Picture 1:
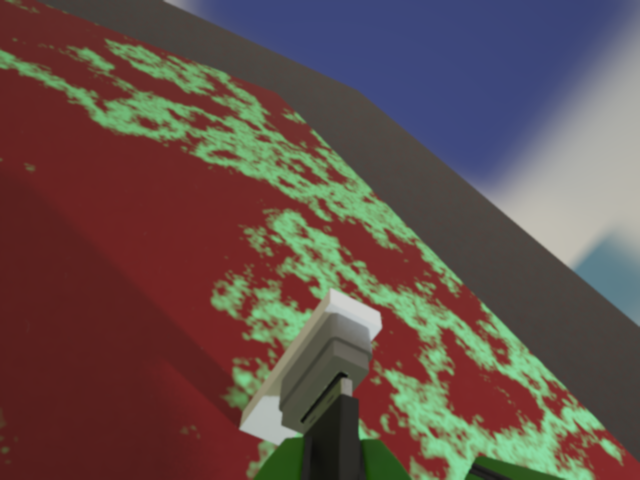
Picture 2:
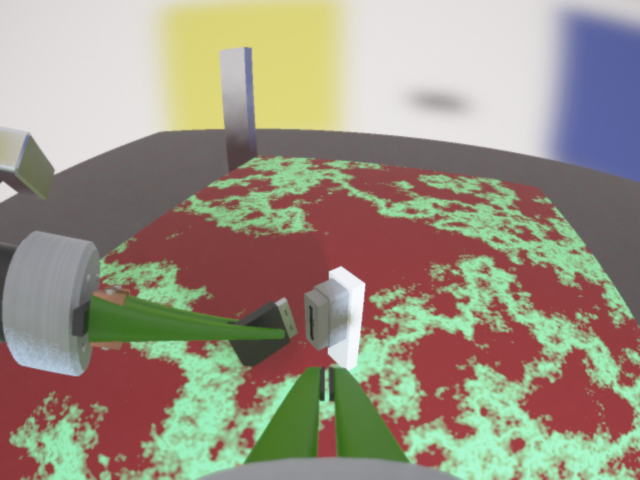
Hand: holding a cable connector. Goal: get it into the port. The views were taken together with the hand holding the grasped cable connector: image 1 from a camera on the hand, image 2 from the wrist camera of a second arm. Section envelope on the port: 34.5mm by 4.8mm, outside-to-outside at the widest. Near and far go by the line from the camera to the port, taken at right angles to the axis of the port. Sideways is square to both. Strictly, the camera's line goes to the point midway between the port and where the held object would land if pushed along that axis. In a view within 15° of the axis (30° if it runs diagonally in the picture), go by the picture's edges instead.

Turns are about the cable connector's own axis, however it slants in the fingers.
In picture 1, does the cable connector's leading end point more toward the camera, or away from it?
Away
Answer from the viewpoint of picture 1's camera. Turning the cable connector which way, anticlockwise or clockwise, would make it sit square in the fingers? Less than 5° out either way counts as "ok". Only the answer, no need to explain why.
Anticlockwise
